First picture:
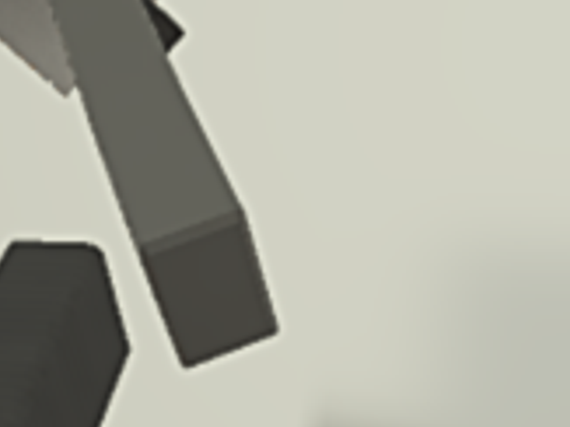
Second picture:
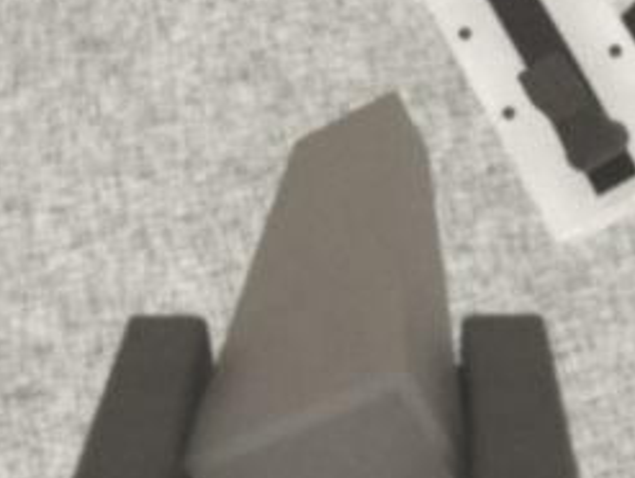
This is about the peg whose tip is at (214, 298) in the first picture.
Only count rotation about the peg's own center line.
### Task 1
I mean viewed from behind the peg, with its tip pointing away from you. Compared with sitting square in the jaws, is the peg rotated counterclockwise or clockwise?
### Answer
Counterclockwise

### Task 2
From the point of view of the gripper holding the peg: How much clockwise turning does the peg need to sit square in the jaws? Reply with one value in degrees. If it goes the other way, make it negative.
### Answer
27.1

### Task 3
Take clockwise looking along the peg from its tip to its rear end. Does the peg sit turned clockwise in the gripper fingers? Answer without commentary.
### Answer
Yes
